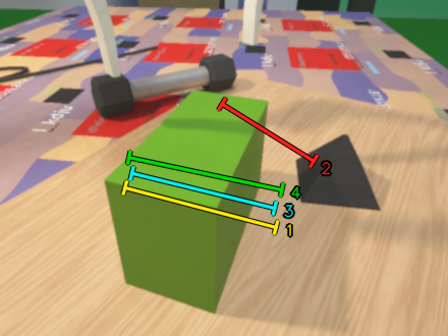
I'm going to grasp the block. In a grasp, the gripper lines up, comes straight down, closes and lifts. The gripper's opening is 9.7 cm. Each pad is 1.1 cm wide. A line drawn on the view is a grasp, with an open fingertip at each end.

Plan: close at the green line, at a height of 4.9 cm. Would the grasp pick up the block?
Yes
